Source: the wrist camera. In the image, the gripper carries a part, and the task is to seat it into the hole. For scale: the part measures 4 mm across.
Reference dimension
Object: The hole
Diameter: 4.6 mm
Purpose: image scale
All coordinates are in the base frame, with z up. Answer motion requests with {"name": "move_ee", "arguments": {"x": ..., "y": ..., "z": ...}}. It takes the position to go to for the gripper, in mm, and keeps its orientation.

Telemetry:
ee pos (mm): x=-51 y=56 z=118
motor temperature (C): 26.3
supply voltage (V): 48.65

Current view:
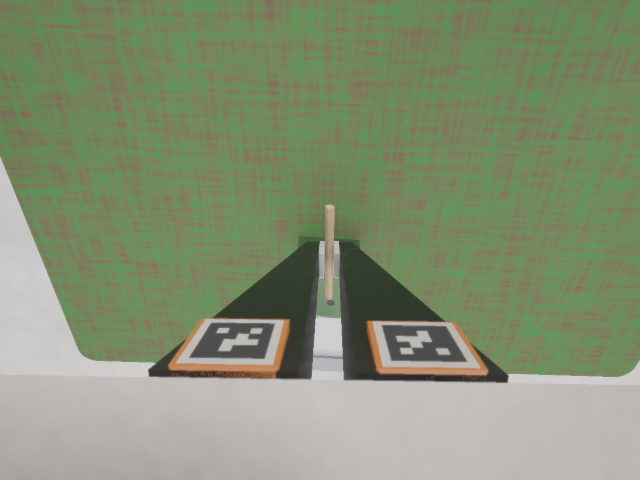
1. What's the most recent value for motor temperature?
26.3 C
